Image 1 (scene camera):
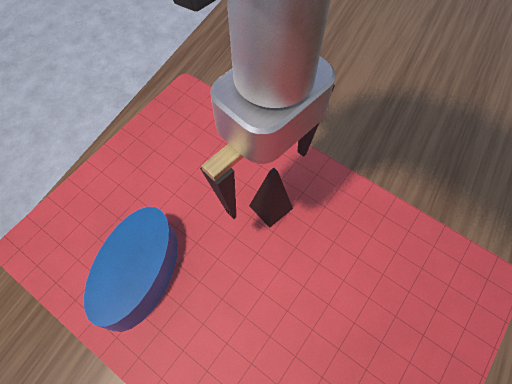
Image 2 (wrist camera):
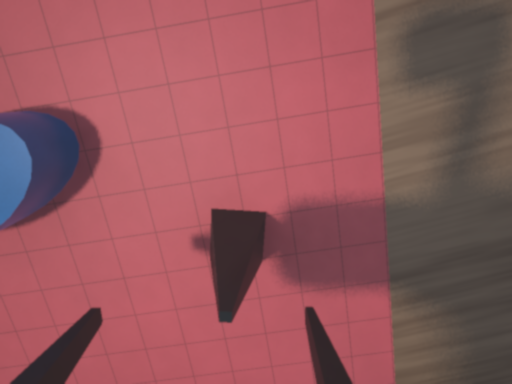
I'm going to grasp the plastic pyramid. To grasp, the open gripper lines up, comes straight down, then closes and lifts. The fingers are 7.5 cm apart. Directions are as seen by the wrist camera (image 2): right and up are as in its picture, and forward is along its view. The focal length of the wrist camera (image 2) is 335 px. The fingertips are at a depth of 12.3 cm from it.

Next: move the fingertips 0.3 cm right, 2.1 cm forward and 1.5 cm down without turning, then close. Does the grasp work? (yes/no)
no
